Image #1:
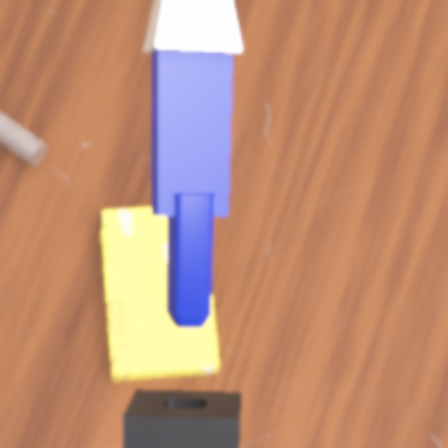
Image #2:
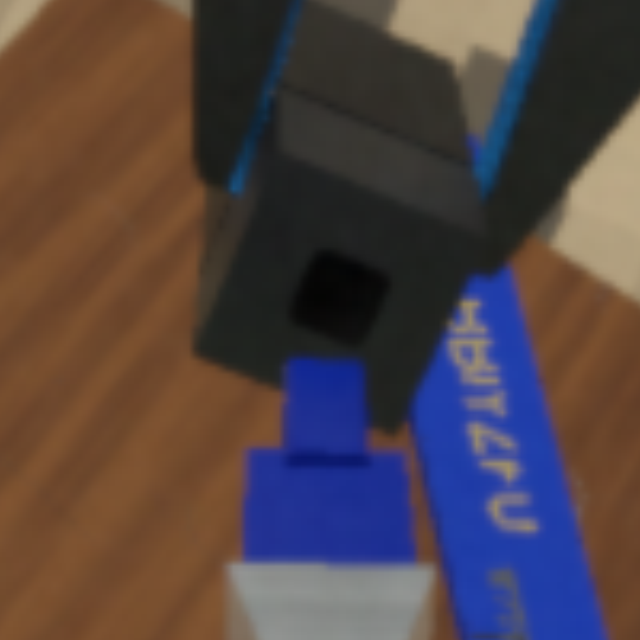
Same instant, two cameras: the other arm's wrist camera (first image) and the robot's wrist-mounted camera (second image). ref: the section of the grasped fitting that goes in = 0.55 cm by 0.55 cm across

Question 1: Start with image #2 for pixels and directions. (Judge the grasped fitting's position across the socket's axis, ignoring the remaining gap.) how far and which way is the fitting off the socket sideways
1.4 mm left
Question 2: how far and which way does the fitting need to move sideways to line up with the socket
1.4 mm right
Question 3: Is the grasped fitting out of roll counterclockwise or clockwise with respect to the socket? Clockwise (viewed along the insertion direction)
counterclockwise
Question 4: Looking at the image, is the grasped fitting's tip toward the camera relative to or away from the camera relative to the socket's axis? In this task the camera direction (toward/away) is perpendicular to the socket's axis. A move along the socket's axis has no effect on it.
away
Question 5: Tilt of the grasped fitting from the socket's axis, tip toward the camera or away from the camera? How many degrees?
0.0 degrees
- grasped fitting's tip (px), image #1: (188, 326)
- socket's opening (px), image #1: (185, 403)
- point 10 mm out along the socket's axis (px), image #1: (186, 334)
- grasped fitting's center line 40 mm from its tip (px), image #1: (192, 18)
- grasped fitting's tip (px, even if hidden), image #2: (322, 388)
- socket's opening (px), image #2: (339, 298)
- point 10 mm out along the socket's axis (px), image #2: (341, 346)
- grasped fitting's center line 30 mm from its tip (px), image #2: (328, 570)
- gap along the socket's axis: 0.0107 m
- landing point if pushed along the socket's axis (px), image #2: (321, 335)
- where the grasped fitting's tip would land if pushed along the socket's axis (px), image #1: (187, 398)
